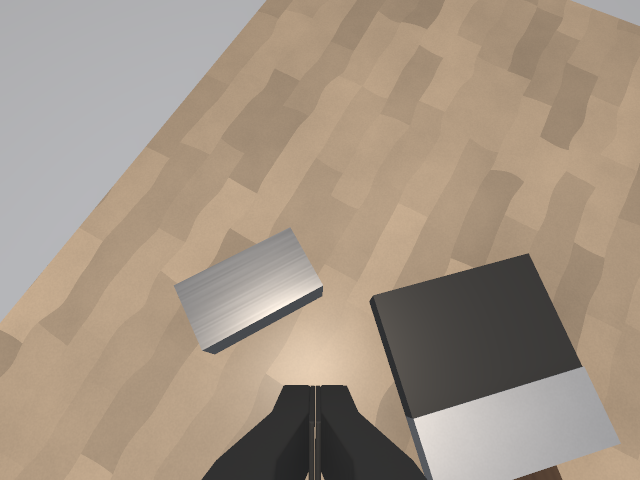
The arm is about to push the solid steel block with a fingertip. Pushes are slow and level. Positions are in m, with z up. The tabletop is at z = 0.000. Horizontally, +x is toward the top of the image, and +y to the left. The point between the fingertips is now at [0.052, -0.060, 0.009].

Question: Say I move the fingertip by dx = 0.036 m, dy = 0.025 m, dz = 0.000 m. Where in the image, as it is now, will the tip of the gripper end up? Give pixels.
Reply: [249, 311]

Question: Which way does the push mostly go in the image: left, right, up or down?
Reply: up

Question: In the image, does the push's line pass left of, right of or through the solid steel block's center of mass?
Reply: Left of it

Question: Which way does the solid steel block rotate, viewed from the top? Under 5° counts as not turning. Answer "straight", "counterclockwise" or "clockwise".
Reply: clockwise

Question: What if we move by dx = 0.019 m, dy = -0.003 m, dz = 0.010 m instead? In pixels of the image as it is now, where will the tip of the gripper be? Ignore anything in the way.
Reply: [324, 354]

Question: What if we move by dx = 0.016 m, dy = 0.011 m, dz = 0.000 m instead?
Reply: [286, 365]

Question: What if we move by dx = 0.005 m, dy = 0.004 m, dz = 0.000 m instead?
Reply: [303, 395]
